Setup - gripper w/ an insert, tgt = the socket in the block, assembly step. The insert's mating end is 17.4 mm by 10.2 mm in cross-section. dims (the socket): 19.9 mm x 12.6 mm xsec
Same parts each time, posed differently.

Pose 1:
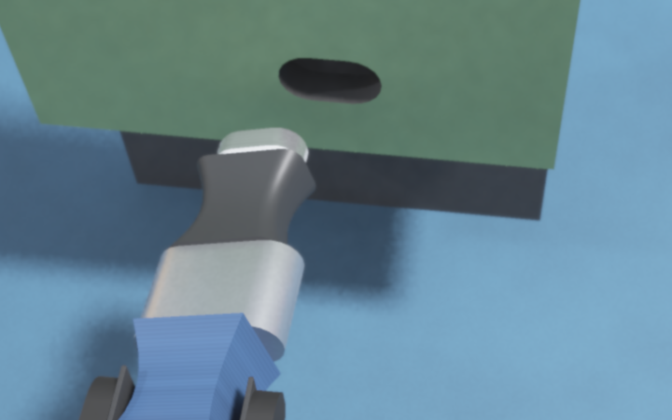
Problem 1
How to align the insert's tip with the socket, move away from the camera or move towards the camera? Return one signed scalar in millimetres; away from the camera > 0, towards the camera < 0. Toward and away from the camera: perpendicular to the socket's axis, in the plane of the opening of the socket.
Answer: -9.8
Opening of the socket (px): [329, 81]
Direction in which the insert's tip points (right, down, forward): [0.12, -0.74, 0.66]

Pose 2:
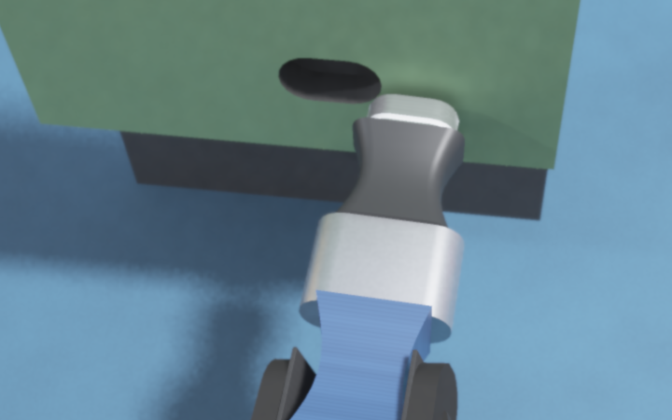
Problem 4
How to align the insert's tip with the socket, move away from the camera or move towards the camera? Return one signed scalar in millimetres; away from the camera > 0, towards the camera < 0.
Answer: -2.6
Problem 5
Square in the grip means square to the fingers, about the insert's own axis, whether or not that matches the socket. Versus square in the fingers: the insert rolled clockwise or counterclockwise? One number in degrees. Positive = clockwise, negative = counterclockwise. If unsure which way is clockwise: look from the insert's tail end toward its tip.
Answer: 15
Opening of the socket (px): [329, 81]
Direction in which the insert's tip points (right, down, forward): [0.15, -0.82, 0.55]

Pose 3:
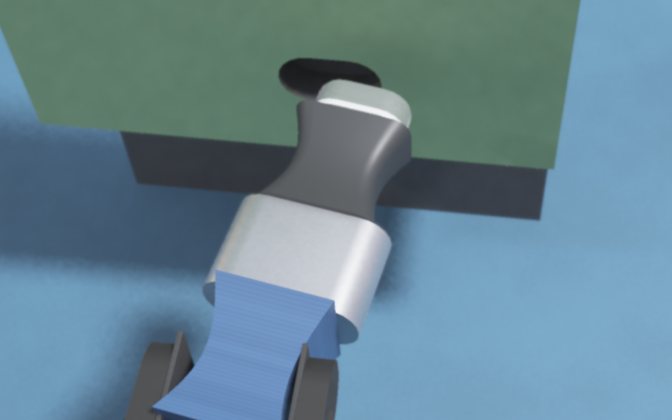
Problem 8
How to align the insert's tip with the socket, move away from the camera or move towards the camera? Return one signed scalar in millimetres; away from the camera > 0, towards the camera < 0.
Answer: 7.8
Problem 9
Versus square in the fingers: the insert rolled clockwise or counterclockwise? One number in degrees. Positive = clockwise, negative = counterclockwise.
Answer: 0
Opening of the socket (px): [329, 81]
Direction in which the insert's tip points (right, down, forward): [0.28, -0.78, 0.57]

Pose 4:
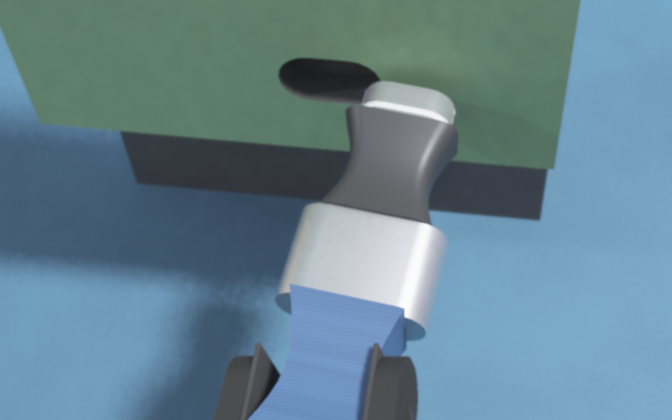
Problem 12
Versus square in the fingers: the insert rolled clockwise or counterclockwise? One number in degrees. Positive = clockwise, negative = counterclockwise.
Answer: 12
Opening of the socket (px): [329, 81]
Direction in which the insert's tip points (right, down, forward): [0.23, -0.84, 0.49]

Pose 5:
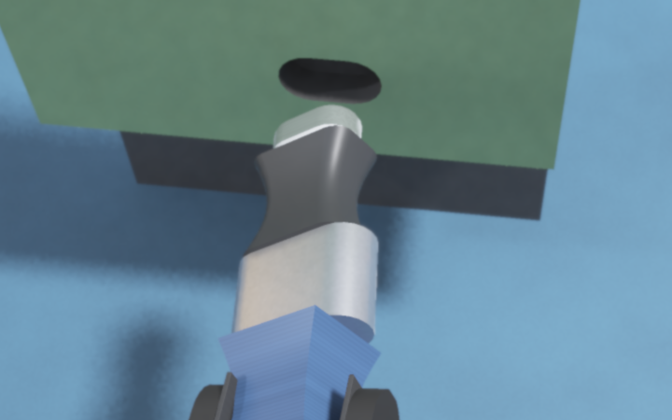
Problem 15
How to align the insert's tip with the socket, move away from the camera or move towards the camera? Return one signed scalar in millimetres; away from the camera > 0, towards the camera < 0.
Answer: 0.4
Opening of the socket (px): [329, 81]
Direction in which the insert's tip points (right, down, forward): [0.01, -0.79, 0.61]

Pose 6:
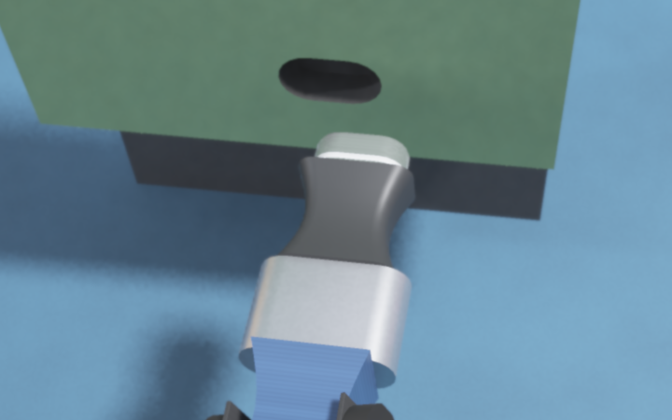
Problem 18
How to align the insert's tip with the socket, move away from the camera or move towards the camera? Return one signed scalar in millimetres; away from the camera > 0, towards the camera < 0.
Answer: -2.8
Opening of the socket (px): [329, 81]
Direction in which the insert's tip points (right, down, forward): [0.15, -0.81, 0.57]

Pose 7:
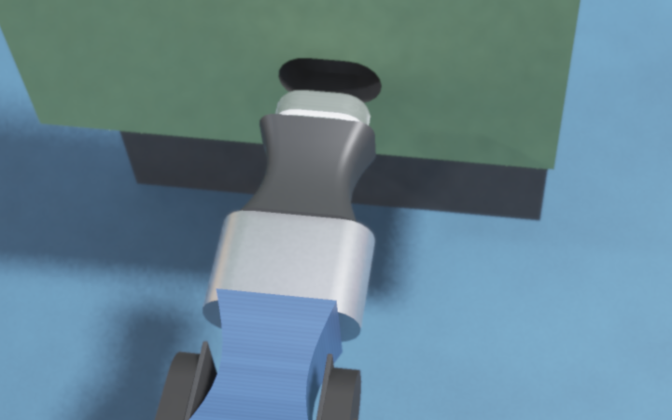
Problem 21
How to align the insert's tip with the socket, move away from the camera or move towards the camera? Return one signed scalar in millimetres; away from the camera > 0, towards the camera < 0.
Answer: 0.0
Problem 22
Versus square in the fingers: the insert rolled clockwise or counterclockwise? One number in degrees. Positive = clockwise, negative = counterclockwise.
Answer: 0
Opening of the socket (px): [329, 81]
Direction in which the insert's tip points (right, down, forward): [0.11, -0.81, 0.58]

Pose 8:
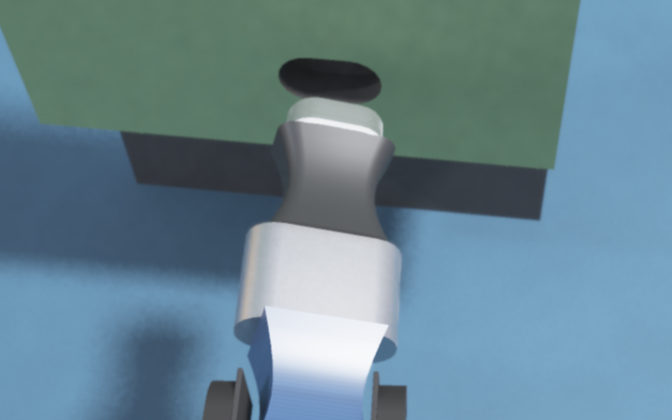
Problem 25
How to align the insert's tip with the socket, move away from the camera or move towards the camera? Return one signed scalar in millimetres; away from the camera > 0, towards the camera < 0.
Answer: 4.1
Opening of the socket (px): [329, 81]
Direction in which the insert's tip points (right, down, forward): [0.03, -0.82, 0.58]
